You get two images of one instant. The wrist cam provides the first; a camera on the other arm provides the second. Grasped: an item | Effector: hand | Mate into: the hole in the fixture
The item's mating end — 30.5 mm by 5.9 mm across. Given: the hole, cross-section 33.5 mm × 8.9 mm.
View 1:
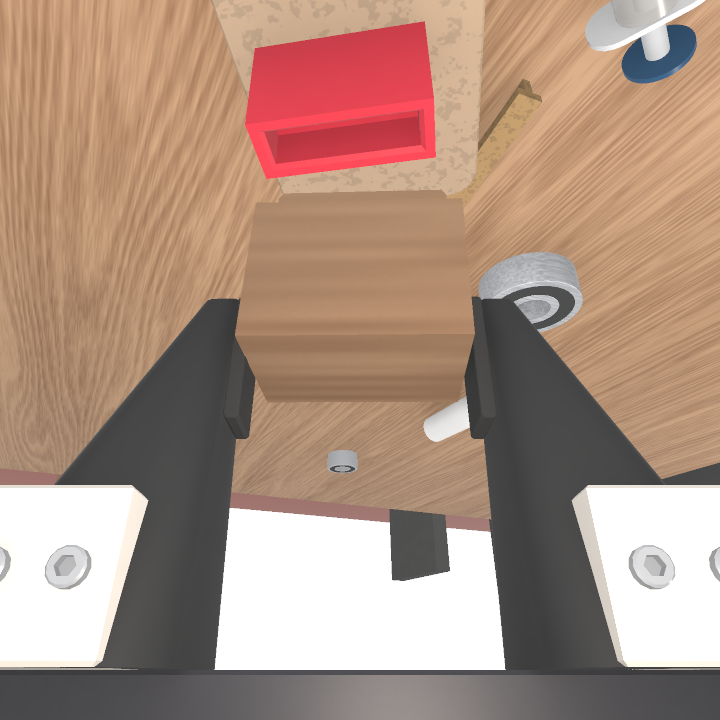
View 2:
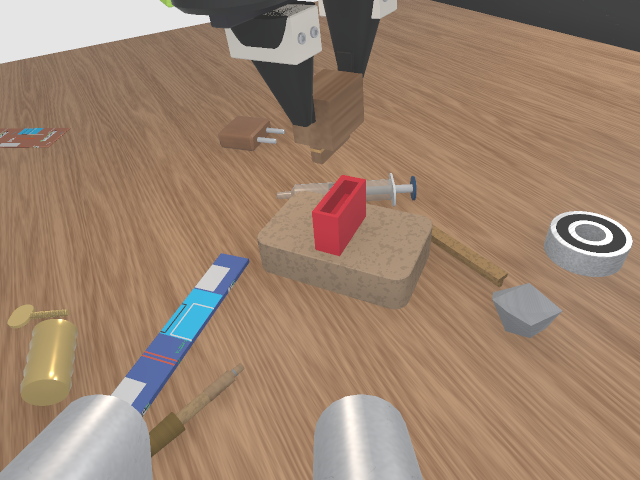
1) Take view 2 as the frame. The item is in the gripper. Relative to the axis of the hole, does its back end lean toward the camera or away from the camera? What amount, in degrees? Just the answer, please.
Toward, 1°
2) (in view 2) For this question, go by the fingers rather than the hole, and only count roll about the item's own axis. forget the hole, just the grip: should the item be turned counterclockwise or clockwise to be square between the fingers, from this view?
clockwise
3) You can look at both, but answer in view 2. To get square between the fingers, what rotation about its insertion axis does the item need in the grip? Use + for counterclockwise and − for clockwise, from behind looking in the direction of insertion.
-3°
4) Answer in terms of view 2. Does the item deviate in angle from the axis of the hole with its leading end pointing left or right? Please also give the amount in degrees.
Right, 2°
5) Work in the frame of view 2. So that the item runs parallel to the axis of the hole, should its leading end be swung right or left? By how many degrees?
Left, 2°
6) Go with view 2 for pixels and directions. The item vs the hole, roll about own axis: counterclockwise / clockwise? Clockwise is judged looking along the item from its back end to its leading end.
Clockwise
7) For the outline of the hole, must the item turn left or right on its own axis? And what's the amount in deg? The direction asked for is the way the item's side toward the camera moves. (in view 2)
Right, 5°
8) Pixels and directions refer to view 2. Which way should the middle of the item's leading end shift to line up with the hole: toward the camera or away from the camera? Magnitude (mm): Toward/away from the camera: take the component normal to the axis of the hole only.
Toward, 6.7 mm
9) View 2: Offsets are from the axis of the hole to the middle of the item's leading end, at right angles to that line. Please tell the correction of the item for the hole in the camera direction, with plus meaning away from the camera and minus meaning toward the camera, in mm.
-6.7 mm
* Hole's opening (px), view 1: (343, 141)
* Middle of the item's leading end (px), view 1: (362, 202)
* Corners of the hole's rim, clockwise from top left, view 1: (263, 134), (419, 113), (421, 148), (275, 167)
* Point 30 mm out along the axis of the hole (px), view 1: (343, 248)
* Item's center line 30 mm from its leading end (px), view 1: (358, 339)
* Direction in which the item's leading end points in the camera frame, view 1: [0.02, -0.88, 0.48]
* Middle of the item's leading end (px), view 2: (331, 149)
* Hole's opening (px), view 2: (340, 194)
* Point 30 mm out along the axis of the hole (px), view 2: (337, 146)
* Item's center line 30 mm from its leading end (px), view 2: (327, 95)
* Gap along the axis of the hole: 24.4 mm
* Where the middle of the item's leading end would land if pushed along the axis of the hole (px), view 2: (334, 188)
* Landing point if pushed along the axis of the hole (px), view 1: (360, 116)
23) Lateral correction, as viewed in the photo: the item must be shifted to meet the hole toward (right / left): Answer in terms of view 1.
Left
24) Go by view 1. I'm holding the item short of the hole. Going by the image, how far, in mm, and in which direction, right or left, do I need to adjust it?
3.7 mm, left
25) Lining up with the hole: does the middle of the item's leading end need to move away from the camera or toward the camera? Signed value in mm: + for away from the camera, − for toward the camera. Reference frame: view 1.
+6.4
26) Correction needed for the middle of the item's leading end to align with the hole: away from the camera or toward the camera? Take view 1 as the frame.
Away
